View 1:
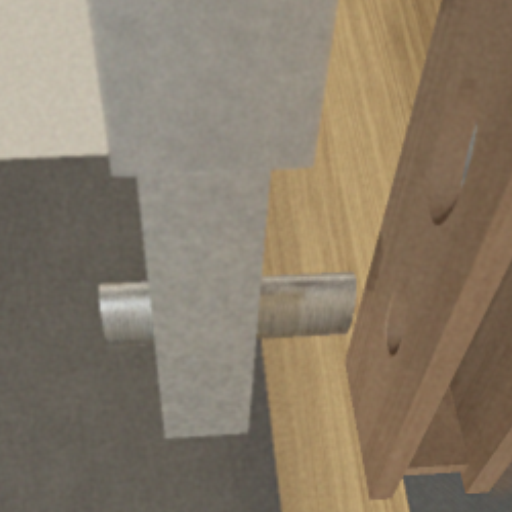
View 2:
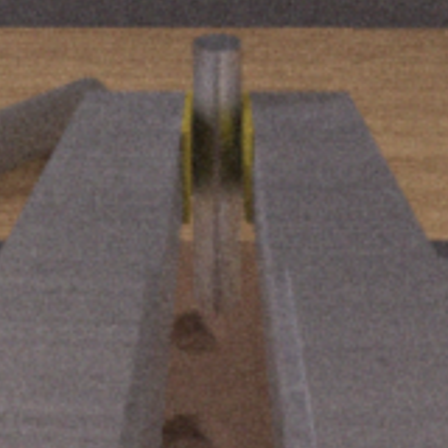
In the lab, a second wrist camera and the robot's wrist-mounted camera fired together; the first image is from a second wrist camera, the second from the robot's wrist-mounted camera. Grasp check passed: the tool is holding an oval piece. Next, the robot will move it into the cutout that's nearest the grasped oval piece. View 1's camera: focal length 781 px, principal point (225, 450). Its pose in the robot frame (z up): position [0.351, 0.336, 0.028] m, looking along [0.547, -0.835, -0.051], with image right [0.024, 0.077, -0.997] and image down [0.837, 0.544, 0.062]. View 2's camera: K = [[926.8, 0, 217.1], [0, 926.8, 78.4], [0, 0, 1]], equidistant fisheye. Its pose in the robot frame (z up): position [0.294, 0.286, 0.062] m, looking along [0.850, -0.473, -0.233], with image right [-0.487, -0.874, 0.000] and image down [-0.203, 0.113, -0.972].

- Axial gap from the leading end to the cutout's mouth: 7 mm
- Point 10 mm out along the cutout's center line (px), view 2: (195, 269)
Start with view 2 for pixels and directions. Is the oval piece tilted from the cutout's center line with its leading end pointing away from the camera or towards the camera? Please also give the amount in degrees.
0°
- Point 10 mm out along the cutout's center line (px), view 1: (328, 326)
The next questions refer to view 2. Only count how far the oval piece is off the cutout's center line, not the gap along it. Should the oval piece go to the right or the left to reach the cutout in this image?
The left
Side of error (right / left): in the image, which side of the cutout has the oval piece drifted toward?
Right
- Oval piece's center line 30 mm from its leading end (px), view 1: (147, 314)
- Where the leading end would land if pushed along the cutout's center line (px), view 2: (217, 334)
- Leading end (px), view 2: (217, 293)
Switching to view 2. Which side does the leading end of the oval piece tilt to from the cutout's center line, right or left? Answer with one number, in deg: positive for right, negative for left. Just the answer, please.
0
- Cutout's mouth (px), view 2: (196, 330)
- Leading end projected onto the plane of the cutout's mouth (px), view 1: (392, 301)
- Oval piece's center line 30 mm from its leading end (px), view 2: (217, 89)
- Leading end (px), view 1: (348, 303)
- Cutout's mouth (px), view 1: (394, 323)
